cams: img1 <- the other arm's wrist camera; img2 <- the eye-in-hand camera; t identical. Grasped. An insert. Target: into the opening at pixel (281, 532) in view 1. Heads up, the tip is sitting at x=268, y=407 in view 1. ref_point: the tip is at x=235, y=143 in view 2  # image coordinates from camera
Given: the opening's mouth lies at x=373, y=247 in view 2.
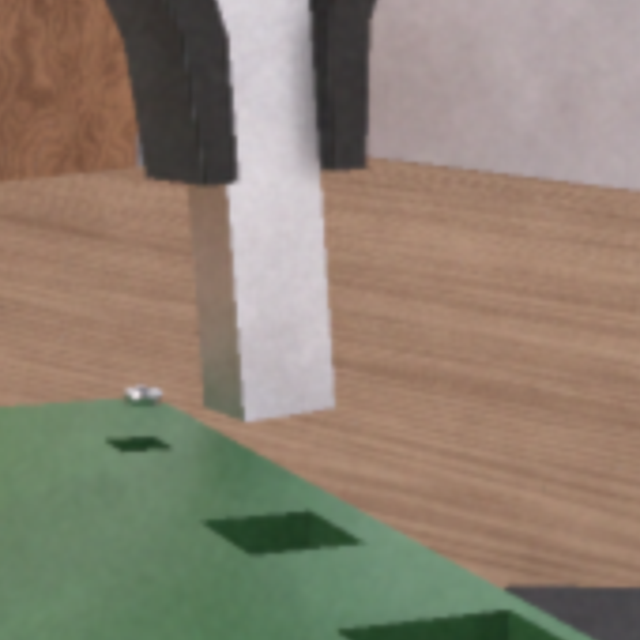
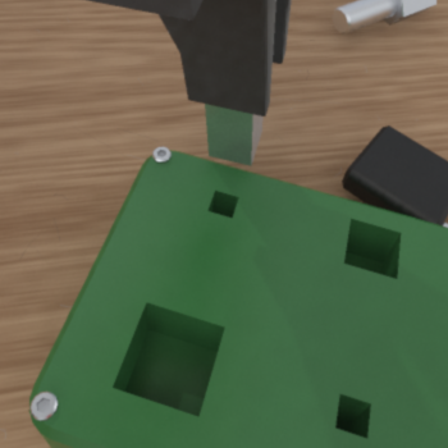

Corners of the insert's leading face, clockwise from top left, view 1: x=204, y=407, x=291, y=394, x=334, y=407, x=244, y=422
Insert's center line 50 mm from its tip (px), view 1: x=245, y=72
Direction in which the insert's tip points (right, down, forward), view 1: [0.07, 0.97, 0.22]
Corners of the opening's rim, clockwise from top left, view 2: x=350, y=218, x=401, y=232, x=397, y=279, x=343, y=263
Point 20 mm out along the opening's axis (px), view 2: x=392, y=214
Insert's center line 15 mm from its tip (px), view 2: x=235, y=116
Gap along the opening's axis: 3.4 mm
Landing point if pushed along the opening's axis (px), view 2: x=234, y=149
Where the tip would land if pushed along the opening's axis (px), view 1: x=268, y=429

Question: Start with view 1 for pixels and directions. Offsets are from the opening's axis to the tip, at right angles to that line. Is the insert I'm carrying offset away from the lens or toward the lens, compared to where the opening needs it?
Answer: It's offset away from the lens.

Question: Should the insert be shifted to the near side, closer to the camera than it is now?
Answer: Yes

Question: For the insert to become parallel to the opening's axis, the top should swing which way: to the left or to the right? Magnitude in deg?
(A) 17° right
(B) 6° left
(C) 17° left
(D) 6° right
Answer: D

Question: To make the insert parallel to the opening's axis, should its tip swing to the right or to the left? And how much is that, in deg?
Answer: Left, 6°

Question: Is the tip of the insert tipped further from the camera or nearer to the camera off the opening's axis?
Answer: Nearer

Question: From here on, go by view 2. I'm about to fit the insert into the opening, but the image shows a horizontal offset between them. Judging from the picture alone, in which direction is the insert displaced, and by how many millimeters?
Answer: Left, 52.4 mm.

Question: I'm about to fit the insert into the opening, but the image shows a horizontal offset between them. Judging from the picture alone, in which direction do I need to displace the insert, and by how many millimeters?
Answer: Right, 52.4 mm.
